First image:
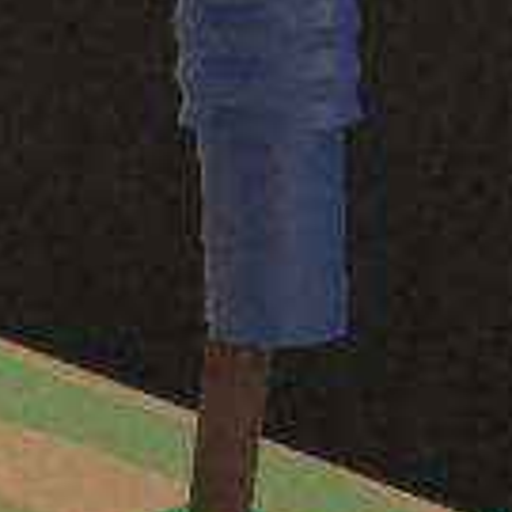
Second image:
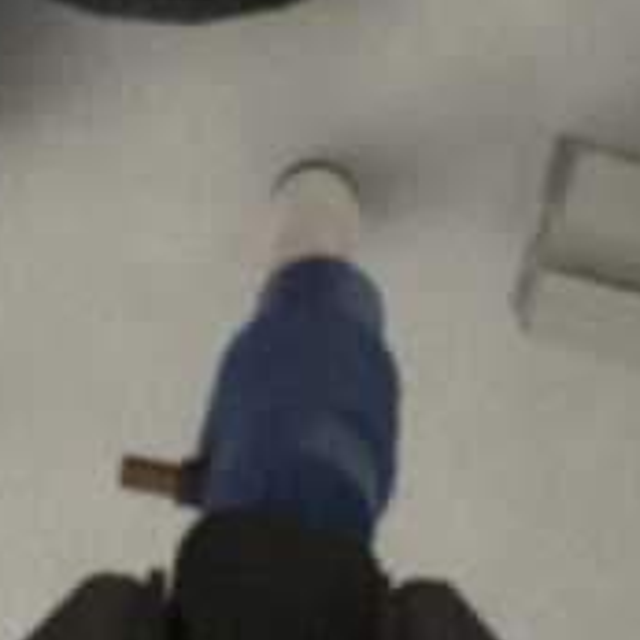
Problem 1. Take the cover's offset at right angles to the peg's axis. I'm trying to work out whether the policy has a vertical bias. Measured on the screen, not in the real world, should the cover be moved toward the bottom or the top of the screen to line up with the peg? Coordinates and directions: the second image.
Bottom
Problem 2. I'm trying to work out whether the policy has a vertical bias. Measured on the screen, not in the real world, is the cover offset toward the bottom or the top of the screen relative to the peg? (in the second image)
Top
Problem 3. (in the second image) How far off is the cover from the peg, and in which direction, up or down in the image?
4 mm up
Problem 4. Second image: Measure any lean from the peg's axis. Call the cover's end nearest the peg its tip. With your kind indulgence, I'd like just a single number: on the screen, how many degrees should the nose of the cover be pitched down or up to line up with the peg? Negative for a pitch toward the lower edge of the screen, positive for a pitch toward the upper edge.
-9°
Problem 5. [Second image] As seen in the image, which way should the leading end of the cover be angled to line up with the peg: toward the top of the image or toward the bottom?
bottom
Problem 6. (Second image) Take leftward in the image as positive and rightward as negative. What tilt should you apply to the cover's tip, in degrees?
3°
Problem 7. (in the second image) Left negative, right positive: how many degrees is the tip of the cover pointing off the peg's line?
3°
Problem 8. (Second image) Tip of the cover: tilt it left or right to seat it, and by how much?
Left by 3°
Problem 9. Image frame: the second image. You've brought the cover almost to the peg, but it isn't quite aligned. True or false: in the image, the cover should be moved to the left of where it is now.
True
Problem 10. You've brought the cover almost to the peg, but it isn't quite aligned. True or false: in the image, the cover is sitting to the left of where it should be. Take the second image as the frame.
False
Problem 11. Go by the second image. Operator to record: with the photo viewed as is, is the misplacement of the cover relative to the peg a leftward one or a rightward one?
Rightward
